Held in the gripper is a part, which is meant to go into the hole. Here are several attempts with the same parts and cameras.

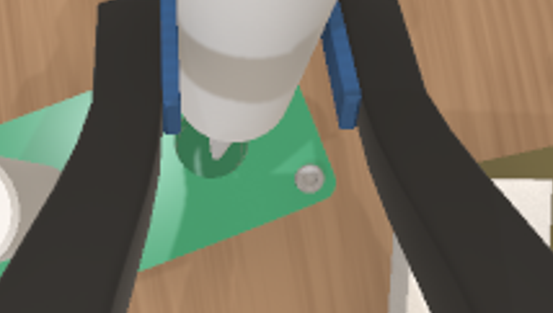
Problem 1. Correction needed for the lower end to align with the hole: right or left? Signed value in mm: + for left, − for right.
0.9
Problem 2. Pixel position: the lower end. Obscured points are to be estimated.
x=216, y=154
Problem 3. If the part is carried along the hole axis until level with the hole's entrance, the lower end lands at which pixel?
x=215, y=156
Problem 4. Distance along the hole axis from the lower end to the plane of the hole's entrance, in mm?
Hard to tell from nearly end-on: roughly 0 to 18 mm. A side view would help.

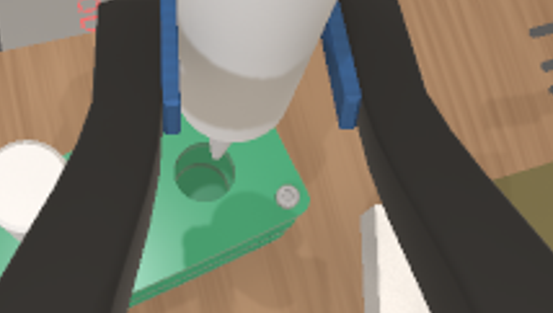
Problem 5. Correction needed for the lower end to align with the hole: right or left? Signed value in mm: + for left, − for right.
0.2
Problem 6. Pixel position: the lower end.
x=216, y=154
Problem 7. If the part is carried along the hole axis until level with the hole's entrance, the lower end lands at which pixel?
x=205, y=200
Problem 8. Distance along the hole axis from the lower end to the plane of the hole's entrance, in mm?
Hard to tell from nearly end-on: roughly 37 to 63 mm. A side view would help.

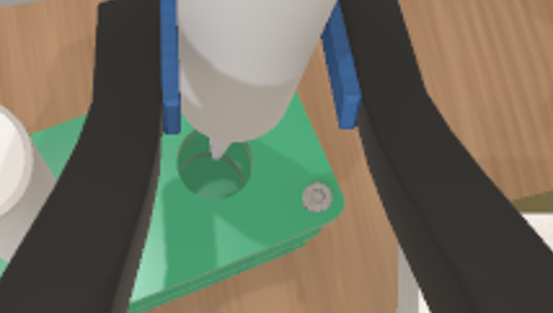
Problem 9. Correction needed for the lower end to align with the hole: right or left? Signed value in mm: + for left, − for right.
0.0
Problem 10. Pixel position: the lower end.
x=216, y=154
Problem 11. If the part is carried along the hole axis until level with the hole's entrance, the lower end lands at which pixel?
x=214, y=161
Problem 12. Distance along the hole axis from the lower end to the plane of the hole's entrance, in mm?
Hard to tell from nearly end-on: roughly 0 to 13 mm. A side view would help.
